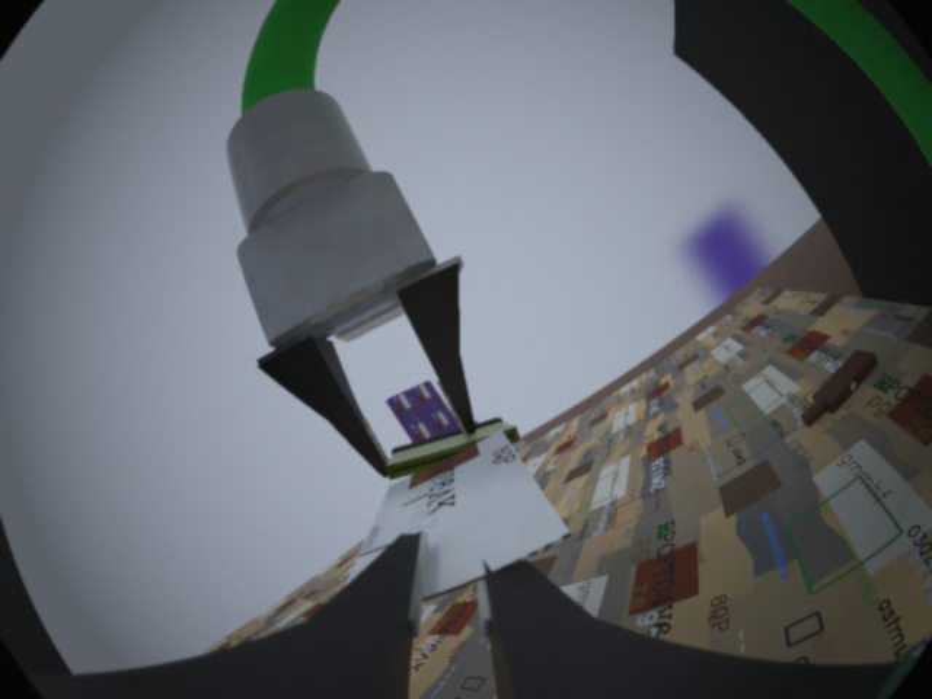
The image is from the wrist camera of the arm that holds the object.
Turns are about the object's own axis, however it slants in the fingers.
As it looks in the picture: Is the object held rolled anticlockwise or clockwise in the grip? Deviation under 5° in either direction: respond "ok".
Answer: anticlockwise
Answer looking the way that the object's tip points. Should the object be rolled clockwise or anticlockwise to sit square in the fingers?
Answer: clockwise
